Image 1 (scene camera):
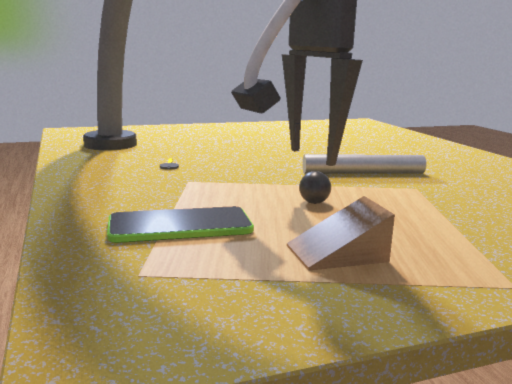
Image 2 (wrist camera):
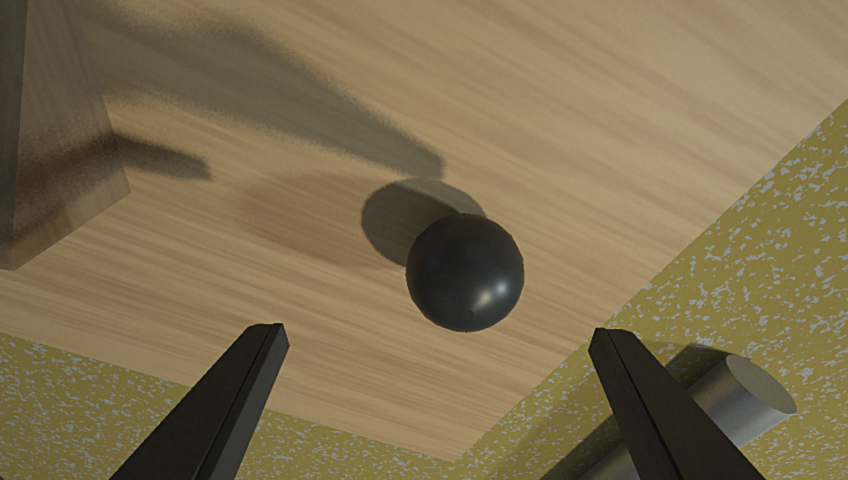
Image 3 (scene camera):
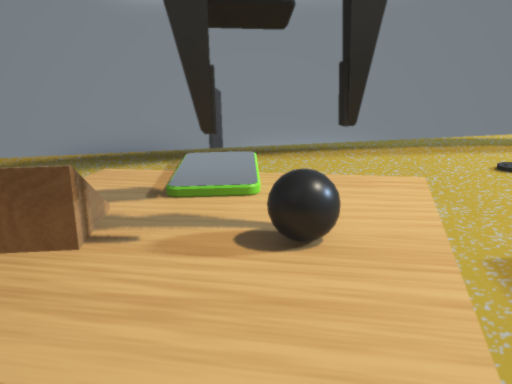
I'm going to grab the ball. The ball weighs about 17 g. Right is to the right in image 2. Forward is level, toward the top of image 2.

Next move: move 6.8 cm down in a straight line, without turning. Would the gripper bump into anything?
Yes
